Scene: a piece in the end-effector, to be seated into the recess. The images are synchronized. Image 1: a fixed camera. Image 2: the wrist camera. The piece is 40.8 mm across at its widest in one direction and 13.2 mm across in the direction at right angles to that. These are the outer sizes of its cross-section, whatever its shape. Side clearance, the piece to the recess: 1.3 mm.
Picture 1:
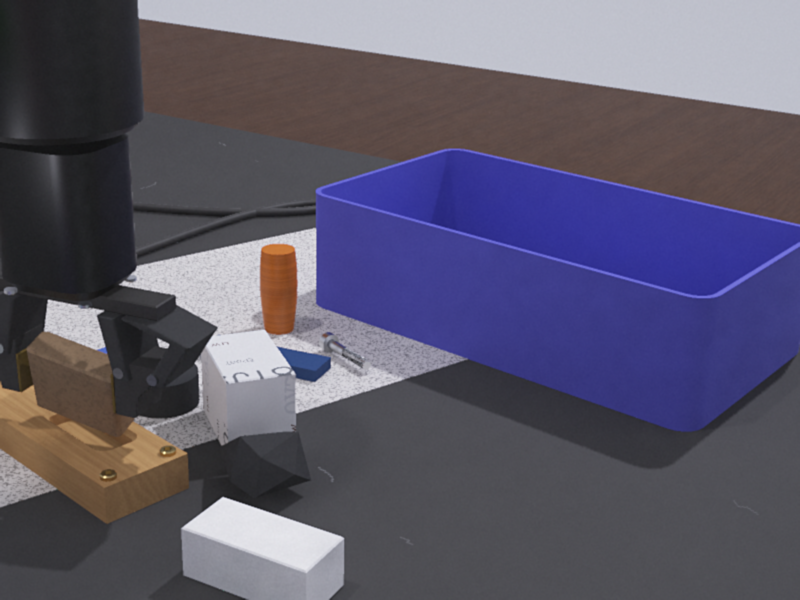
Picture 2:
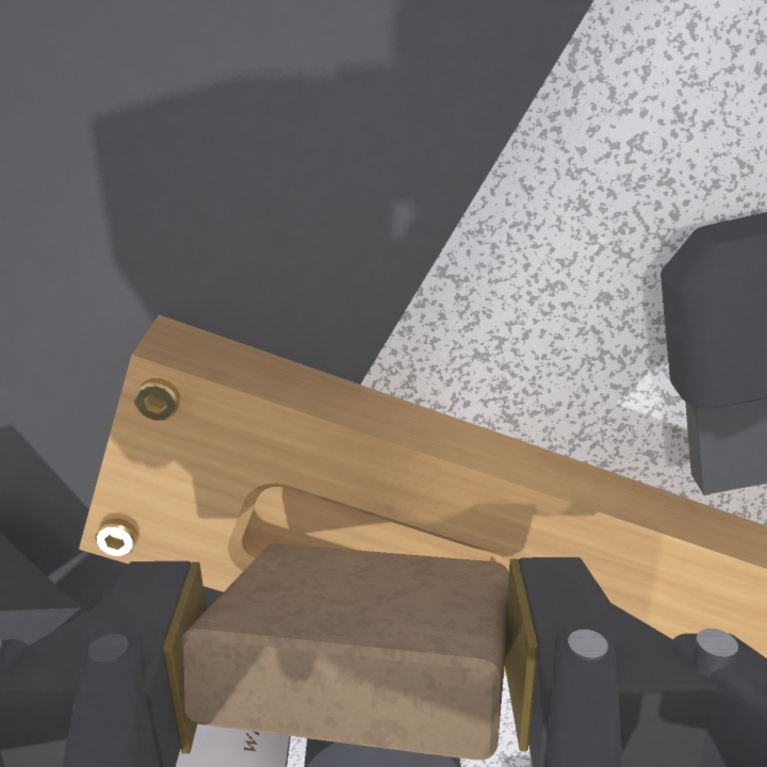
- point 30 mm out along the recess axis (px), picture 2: (366, 706)
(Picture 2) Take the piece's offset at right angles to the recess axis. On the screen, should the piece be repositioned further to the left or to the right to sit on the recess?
It should be repositioned further to the left.
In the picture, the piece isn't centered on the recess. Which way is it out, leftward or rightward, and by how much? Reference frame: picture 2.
Rightward, 2 mm
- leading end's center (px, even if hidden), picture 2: (383, 588)
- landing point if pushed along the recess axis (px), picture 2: (383, 568)
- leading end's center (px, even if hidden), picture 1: (85, 412)
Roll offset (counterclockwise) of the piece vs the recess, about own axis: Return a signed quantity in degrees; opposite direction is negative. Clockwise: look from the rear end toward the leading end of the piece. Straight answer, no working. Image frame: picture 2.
22
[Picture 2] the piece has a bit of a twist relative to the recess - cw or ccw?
ccw
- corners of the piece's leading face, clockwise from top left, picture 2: (269, 546), (504, 565), (502, 633), (270, 610)
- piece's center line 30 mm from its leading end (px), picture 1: (78, 361)
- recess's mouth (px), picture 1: (89, 425)
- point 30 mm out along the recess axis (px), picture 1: (84, 359)
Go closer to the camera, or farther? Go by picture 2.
Closer.
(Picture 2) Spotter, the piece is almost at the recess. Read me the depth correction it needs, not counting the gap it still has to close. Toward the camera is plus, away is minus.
+1 mm
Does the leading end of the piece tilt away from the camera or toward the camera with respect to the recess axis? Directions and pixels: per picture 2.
away
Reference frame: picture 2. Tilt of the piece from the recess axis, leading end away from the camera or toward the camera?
away
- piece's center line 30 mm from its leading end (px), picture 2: (339, 681)
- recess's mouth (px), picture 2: (370, 563)
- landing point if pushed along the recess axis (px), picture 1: (86, 423)
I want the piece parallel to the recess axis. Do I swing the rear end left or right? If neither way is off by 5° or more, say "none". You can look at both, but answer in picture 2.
right
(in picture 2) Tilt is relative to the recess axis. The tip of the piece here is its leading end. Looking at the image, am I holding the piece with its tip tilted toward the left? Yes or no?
No
